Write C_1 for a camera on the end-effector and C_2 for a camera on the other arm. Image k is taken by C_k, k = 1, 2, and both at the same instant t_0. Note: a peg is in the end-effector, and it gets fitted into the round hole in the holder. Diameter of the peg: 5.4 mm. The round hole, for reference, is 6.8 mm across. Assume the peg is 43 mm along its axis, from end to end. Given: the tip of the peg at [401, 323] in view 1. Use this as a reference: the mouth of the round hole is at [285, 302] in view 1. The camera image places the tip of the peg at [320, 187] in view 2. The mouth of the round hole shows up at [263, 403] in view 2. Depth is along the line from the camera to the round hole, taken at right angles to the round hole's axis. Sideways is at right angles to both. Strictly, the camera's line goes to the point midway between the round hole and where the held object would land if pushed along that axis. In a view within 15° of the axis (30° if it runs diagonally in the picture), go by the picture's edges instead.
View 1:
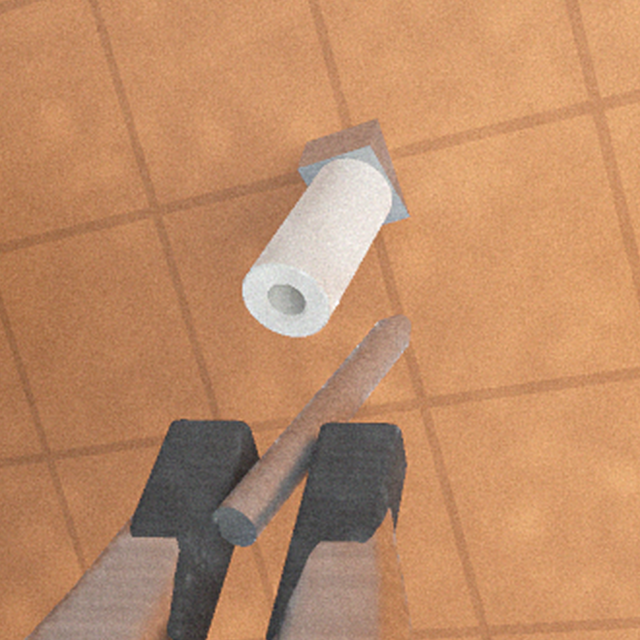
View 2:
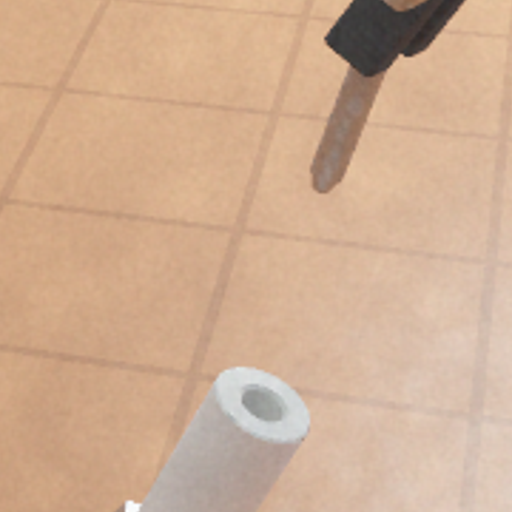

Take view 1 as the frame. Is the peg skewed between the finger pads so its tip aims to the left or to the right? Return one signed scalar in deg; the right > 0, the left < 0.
+15

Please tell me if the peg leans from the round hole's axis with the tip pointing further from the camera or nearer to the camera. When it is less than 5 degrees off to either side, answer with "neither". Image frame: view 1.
neither

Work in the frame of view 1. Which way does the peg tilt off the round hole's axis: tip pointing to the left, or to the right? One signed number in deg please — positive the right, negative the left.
+10

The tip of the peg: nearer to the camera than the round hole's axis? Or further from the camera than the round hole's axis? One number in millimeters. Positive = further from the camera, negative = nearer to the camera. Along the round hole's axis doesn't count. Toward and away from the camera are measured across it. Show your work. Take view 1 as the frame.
View 1: tip at [401, 323], round hole at [285, 302]
View 2: tip at [320, 187], round hole at [263, 403]
Let g be the gap along the axis, d the offset away from view 1's camera, and s the offset to the right in view 1
s ≈ 17.3 mm
In view 1 it looks -5.7 mm out along the axis: 0.7 g + 0.71 d - 0.05 s = -5.7
In view 2 it looks 33.3 mm out along the axis: 0.81 g - 0.36 d + 0.46 s = 33.3
Solving: g = 19.6 mm, d = -26.2 mm
=> -26.2

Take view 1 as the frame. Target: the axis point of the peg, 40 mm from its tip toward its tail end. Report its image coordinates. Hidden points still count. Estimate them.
[248, 510]

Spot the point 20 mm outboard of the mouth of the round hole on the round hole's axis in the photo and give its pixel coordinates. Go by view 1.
[235, 380]

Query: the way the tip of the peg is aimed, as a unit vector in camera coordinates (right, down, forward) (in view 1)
[0.31, -0.42, 0.85]

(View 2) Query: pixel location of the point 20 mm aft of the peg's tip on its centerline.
[361, 84]

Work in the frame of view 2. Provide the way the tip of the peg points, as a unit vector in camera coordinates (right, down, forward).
[-0.18, 0.73, 0.66]

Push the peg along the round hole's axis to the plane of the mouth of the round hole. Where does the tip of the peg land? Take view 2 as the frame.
[266, 279]

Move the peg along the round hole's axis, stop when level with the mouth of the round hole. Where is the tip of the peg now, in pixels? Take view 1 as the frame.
[437, 245]
